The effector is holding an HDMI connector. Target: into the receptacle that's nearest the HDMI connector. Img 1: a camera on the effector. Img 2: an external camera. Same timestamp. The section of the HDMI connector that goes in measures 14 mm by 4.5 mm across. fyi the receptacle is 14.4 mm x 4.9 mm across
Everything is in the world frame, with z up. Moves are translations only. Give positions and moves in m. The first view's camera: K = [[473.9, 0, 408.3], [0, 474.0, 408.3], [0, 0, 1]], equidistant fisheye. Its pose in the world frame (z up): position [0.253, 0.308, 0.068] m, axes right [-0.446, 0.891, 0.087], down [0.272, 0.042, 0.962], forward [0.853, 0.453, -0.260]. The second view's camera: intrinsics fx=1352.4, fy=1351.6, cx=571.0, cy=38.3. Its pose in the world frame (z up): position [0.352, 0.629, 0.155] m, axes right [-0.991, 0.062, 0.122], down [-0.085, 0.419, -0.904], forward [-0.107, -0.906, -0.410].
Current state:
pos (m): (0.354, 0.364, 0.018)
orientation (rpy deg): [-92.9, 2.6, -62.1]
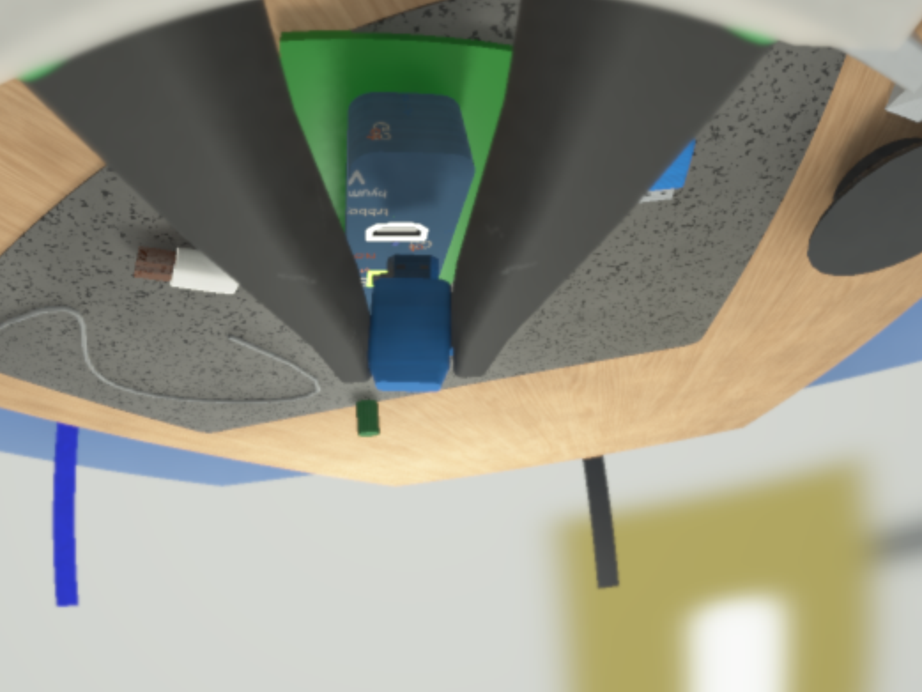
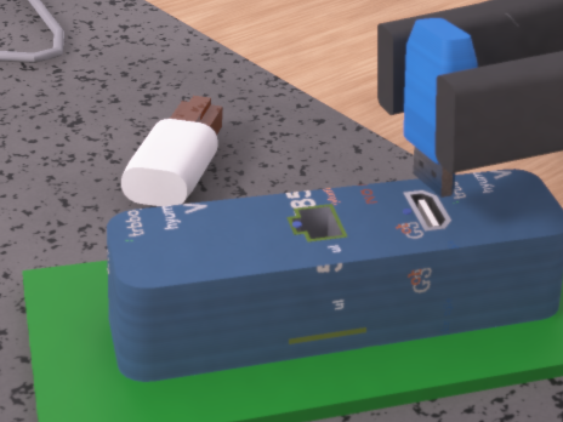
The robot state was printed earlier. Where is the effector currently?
(0.354, 0.364, 0.018)
